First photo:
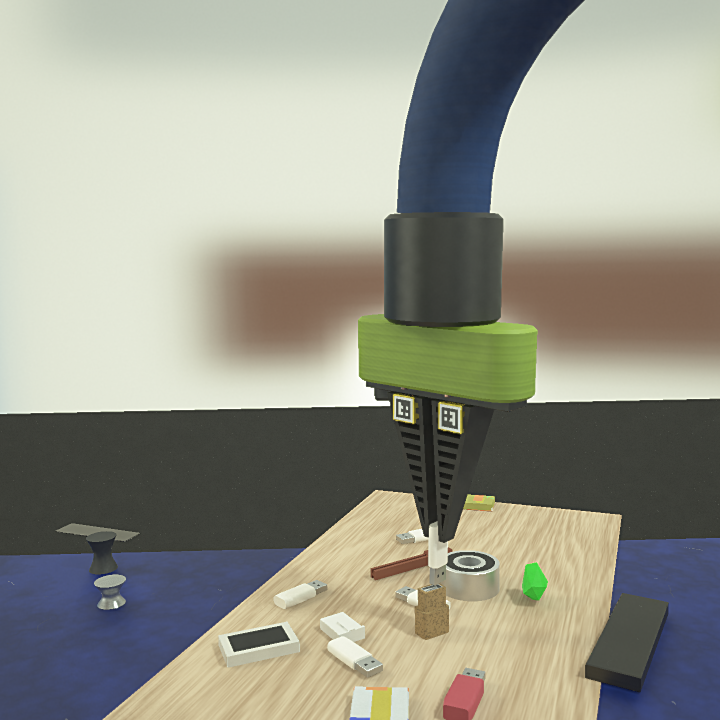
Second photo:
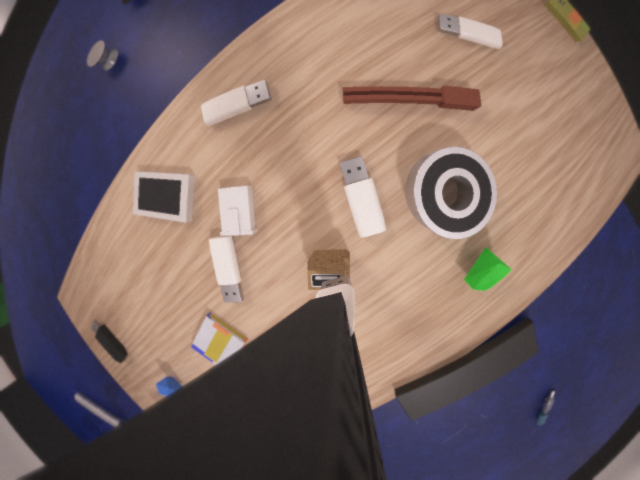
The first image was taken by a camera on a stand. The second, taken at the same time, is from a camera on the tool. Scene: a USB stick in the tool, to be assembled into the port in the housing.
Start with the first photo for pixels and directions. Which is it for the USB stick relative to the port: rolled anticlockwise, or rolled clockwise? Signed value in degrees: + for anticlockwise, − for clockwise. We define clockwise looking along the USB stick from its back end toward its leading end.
16
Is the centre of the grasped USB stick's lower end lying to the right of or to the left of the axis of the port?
Right
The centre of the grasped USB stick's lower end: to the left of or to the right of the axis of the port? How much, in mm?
3.9 mm right
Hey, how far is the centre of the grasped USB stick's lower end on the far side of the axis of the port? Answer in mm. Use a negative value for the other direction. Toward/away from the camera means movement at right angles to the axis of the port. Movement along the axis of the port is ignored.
2.8
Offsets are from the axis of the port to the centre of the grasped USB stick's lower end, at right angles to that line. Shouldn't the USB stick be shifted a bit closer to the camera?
Yes
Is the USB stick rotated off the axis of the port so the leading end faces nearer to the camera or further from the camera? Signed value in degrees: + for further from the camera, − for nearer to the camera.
1
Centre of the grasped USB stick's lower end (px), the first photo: (437, 581)
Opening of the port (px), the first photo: (431, 587)
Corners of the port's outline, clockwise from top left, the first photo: (421, 588), (437, 584), (441, 586), (426, 591)
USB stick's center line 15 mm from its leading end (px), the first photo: (438, 560)
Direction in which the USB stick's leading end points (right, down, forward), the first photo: [0.00, 0.99, 0.16]
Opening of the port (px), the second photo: (326, 280)
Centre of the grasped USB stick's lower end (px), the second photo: (336, 282)
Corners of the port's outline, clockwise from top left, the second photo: (312, 275), (340, 275), (340, 285), (312, 285)
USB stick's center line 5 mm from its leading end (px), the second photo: (336, 287)
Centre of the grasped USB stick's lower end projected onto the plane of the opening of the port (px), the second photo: (337, 280)
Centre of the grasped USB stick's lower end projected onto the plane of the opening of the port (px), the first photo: (437, 585)
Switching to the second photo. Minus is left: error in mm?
4.7 mm
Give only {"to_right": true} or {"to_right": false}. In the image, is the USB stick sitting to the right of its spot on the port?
{"to_right": true}
